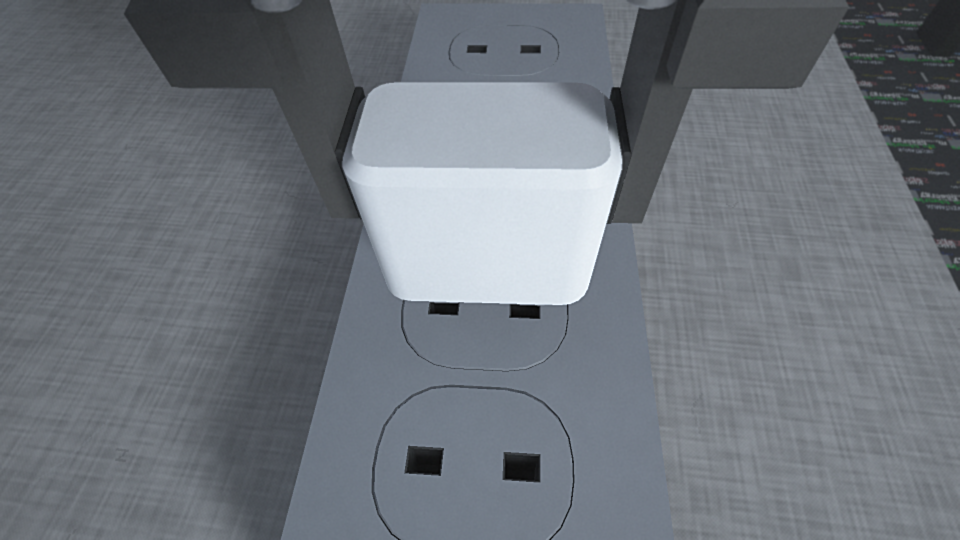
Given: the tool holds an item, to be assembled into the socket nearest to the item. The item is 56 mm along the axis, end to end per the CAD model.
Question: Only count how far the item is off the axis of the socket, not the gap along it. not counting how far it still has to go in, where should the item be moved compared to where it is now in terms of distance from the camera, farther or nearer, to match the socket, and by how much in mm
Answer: farther, 0.9 mm
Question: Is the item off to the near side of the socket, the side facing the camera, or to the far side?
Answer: near
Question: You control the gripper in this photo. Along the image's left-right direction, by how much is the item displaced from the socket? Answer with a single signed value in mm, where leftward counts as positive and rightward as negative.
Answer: -1.4 mm
